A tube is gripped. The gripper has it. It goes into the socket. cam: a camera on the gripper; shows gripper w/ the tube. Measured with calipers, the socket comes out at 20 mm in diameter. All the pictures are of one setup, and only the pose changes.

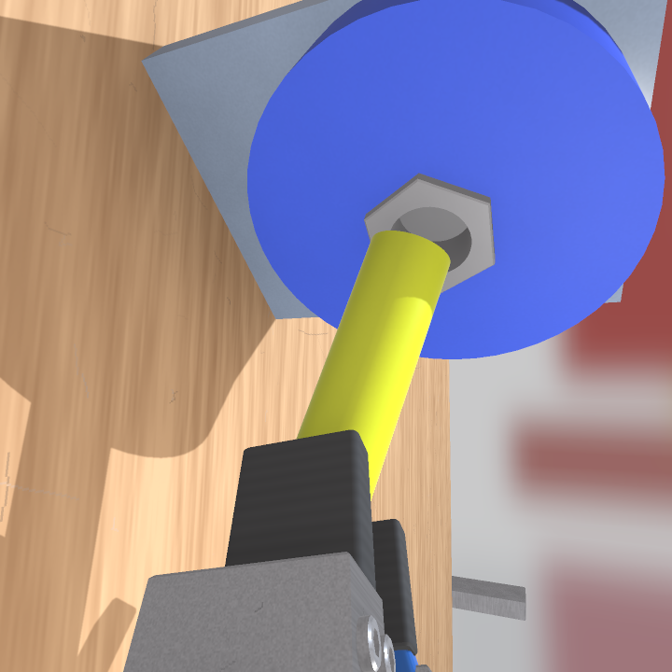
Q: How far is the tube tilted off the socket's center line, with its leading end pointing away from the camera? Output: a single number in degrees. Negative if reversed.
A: -28

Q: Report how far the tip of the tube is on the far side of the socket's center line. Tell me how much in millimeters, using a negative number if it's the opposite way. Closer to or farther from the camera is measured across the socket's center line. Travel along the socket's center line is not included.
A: -0.8
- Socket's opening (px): [429, 243]
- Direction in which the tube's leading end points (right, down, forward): [0.35, -0.92, 0.20]

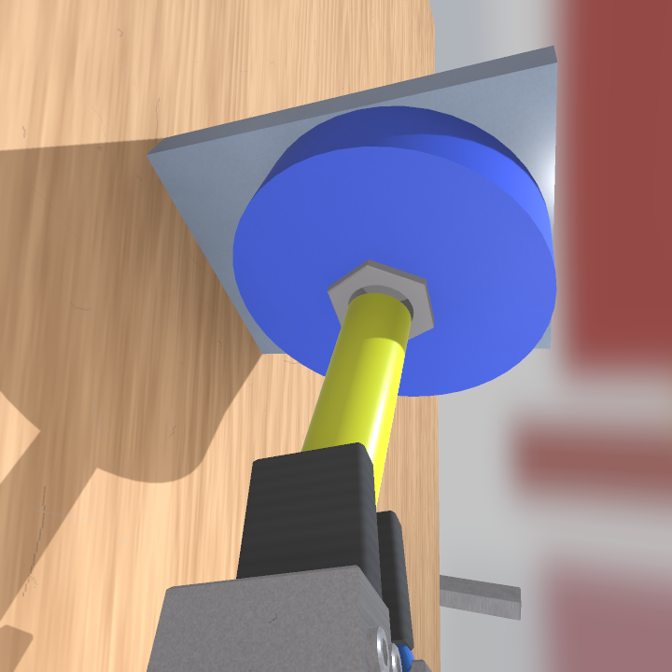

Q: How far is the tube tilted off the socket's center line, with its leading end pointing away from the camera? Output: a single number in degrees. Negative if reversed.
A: 0

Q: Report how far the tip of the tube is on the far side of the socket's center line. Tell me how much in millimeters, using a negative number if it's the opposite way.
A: 0.0
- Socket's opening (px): [380, 310]
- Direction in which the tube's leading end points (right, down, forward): [0.24, -0.72, 0.65]

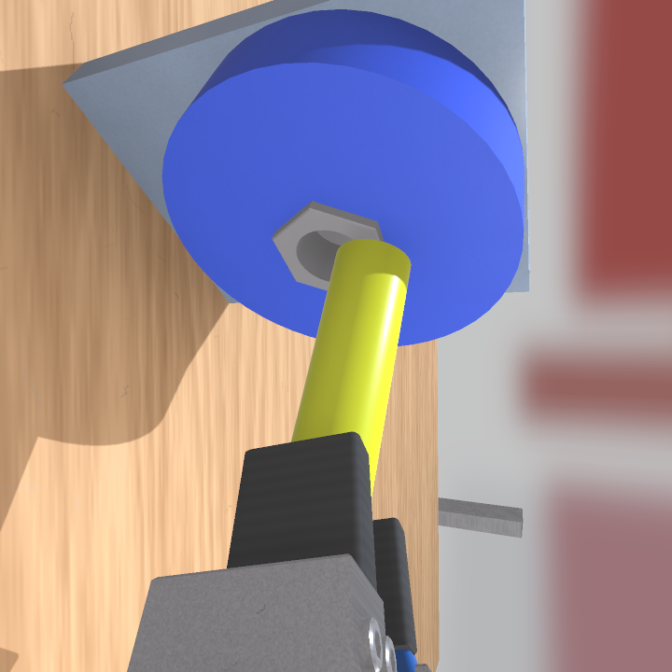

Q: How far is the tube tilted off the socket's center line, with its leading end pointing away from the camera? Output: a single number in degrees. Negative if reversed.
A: -11

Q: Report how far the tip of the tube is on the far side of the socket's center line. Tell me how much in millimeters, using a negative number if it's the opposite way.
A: -6.4
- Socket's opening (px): [331, 258]
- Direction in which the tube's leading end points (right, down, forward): [0.20, -0.91, 0.37]

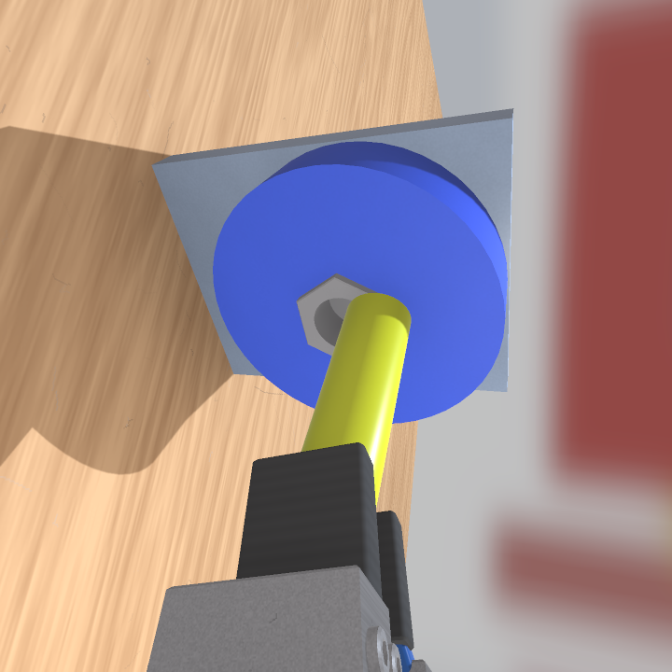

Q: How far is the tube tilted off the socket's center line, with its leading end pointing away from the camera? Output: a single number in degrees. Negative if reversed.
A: -9

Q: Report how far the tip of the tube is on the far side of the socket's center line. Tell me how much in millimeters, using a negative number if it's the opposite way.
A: -11.1
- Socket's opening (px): [343, 325]
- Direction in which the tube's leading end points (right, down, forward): [0.24, -0.72, 0.65]

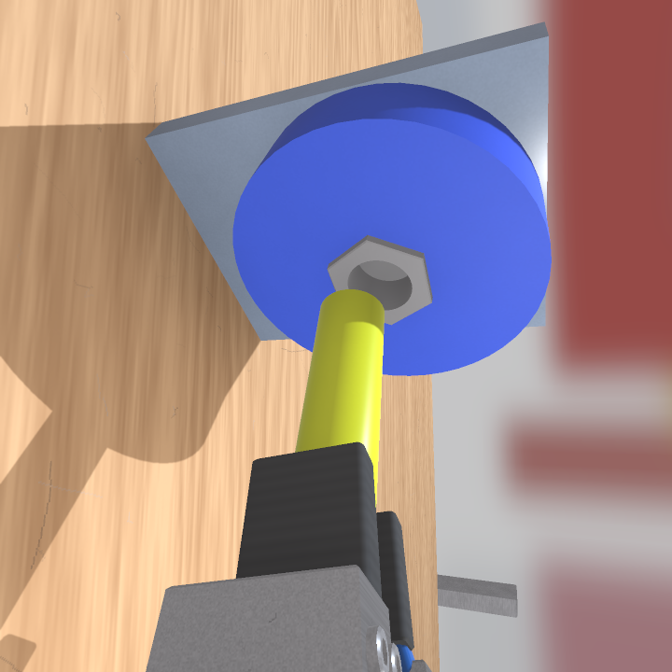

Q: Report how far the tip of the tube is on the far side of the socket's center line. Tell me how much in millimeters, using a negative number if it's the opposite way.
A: 3.7
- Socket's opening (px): [379, 286]
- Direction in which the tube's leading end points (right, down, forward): [0.10, -0.74, 0.67]

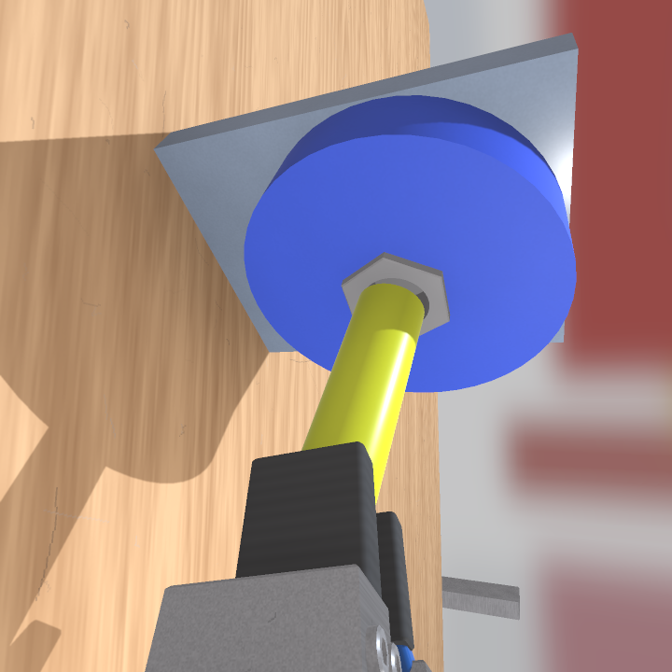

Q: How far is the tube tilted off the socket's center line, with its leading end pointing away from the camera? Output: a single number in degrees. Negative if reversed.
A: -5

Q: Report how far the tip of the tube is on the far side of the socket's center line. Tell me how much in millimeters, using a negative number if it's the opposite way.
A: -2.1
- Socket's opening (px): [395, 304]
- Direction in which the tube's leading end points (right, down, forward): [0.30, -0.76, 0.58]

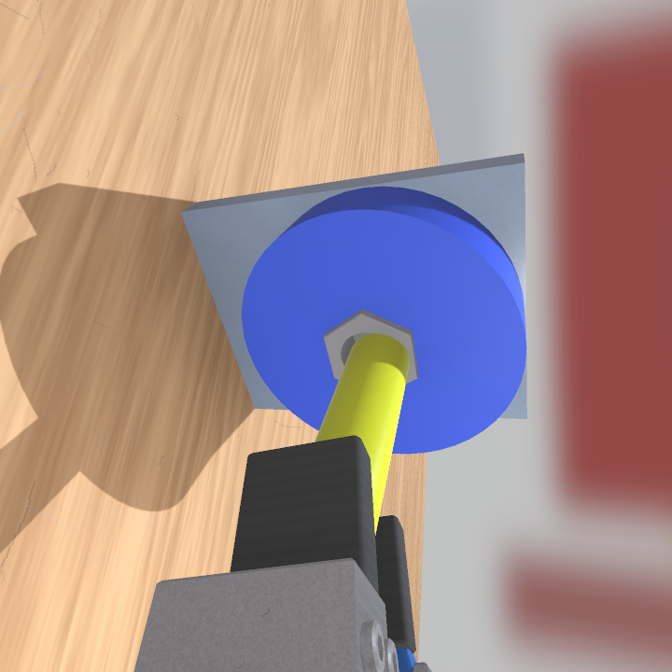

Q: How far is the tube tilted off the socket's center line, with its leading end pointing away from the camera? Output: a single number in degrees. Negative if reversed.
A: 1

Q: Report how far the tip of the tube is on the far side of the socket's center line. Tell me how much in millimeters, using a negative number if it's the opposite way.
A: -3.6
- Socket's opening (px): [369, 358]
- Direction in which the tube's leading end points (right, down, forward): [0.24, -0.53, 0.81]

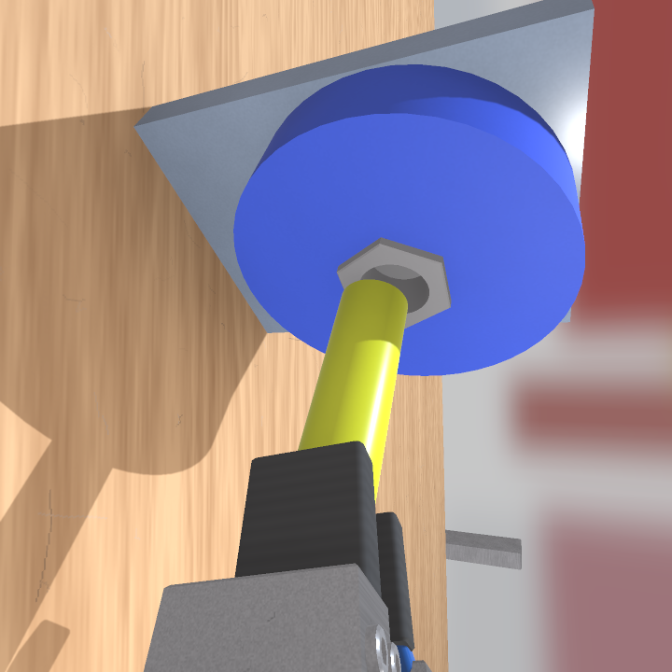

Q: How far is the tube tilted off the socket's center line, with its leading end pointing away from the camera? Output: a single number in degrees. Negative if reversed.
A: 0

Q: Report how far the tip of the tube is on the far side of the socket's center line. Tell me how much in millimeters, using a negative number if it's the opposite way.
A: 4.4
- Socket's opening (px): [393, 290]
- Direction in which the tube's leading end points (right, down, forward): [0.21, -0.78, 0.59]
